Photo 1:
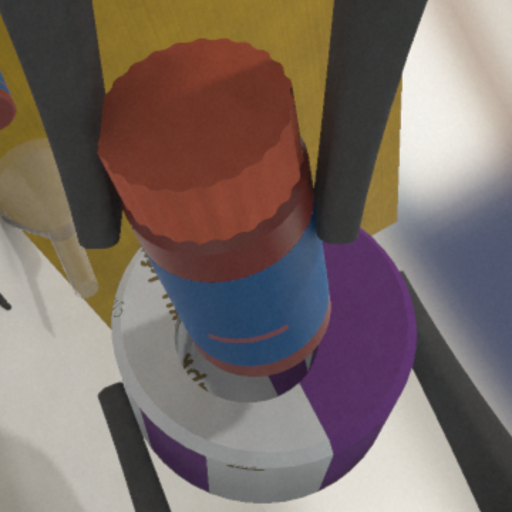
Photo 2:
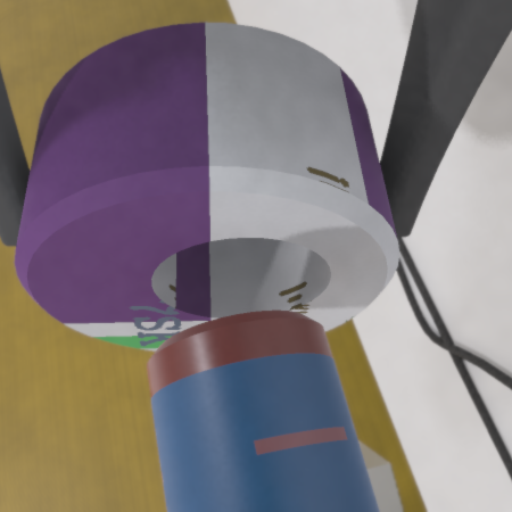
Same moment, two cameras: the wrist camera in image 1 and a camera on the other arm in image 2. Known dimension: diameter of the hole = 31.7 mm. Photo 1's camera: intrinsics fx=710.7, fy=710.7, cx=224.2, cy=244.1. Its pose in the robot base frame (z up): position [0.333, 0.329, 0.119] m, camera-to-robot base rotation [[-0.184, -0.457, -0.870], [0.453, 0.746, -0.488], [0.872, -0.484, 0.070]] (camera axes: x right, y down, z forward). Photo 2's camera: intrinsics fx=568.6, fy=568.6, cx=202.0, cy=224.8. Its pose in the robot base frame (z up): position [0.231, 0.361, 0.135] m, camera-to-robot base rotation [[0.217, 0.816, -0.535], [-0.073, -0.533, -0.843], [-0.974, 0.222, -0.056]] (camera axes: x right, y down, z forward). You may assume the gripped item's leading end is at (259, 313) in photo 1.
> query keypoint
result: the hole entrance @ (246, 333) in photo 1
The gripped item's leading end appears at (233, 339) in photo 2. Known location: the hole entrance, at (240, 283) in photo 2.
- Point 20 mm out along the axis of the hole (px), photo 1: (248, 288)
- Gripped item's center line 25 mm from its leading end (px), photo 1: (237, 248)
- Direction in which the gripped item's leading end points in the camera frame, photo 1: [0.19, 0.54, 0.82]
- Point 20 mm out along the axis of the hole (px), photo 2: (247, 396)
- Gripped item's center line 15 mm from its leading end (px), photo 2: (254, 433)
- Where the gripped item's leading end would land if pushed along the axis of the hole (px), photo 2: (230, 279)
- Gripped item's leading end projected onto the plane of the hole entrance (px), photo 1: (257, 336)
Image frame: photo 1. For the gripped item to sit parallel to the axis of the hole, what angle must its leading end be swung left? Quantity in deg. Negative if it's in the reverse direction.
11
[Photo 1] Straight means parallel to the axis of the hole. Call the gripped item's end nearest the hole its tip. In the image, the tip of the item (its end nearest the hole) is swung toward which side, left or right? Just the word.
right
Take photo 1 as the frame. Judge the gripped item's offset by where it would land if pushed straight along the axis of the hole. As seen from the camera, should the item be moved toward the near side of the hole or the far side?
far
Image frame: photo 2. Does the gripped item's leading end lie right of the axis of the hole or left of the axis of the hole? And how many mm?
2 mm left
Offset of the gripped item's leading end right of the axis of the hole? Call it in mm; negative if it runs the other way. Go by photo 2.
-2
